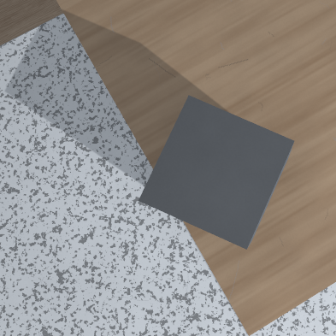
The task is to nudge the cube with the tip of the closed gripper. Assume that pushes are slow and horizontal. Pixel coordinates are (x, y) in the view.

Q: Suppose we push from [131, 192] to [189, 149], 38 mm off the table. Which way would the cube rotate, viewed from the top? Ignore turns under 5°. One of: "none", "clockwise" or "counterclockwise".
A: clockwise
